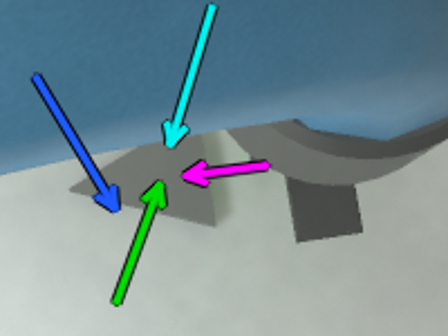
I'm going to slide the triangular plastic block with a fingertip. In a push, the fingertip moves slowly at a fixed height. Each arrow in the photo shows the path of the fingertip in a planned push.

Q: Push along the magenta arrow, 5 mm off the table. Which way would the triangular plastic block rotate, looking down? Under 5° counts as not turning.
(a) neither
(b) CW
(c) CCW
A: a
